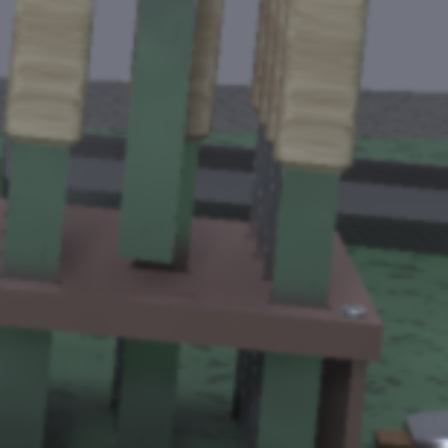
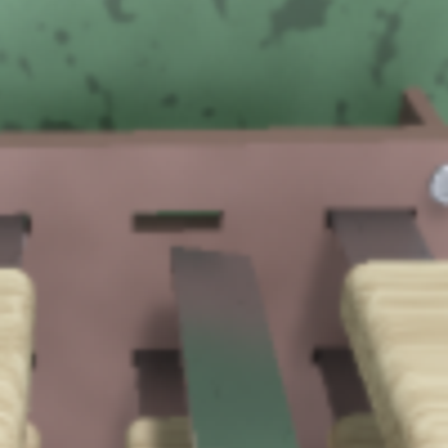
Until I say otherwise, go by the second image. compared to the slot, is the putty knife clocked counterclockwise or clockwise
clockwise
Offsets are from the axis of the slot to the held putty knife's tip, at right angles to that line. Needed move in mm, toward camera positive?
3.4 mm
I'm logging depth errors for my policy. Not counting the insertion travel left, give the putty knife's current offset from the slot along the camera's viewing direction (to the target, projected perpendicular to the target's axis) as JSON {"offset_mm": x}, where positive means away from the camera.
{"offset_mm": 3.4}
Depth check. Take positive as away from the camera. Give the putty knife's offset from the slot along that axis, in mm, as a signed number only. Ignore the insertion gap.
+3.4
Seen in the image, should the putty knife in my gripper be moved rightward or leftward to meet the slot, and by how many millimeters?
Leftward, 3.9 mm
